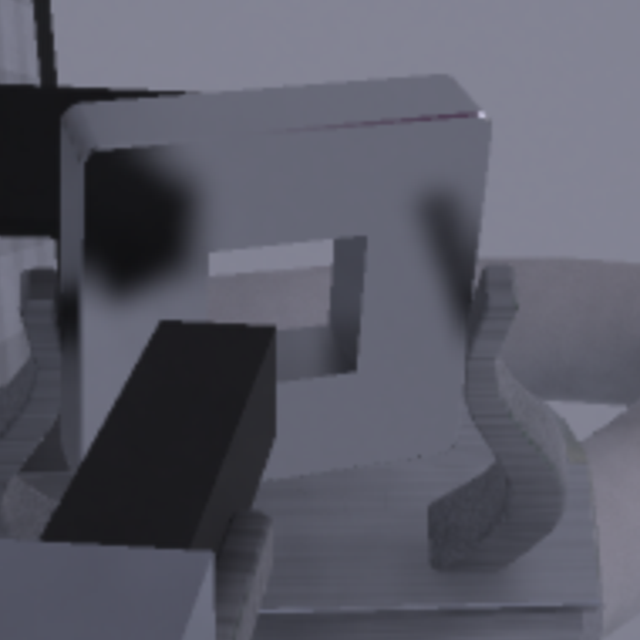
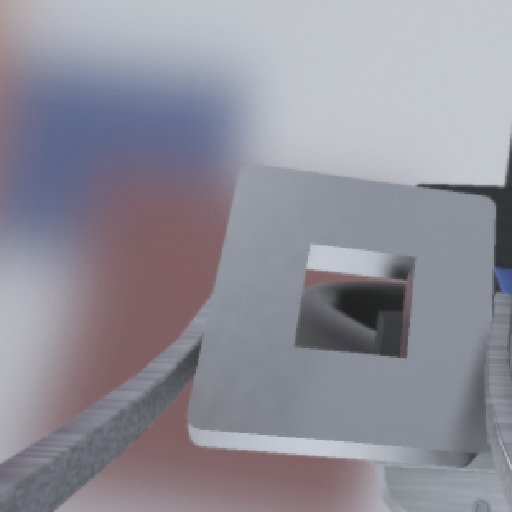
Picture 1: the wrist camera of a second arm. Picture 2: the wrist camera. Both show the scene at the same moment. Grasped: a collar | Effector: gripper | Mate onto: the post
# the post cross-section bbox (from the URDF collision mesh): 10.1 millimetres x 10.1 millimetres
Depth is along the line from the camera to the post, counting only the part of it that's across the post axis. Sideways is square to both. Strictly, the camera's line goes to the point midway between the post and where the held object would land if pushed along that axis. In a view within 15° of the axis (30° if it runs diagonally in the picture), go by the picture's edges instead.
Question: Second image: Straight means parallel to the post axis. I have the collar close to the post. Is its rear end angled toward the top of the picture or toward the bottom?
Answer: Top
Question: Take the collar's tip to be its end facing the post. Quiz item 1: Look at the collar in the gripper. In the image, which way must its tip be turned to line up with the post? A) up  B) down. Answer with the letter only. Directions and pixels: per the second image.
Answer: A
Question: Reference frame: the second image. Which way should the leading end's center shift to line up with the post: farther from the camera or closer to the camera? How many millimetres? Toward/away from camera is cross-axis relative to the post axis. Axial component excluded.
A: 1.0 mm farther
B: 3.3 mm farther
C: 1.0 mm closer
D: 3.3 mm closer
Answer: D
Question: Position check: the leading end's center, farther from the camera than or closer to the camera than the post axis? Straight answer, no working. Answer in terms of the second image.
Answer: farther
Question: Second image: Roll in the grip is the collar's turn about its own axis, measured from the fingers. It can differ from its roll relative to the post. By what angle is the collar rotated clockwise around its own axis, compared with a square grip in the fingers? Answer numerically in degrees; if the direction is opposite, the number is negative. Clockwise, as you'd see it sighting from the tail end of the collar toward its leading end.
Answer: -2
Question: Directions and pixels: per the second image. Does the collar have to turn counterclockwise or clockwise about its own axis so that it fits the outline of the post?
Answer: clockwise
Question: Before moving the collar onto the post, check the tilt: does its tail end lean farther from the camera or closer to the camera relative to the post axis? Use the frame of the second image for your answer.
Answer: closer
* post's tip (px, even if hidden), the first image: (222, 368)
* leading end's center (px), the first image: (285, 314)
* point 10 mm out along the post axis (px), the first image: (241, 324)
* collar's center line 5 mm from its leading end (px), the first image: (270, 287)
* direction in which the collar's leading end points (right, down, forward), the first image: [0.34, 0.44, -0.83]
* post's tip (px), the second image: (401, 340)
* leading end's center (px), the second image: (351, 322)
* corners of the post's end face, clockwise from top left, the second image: (384, 319), (422, 320), (418, 361), (379, 360)
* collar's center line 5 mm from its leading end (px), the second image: (354, 309)
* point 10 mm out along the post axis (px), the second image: (380, 327)
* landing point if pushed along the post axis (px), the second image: (379, 339)
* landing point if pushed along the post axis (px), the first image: (263, 369)
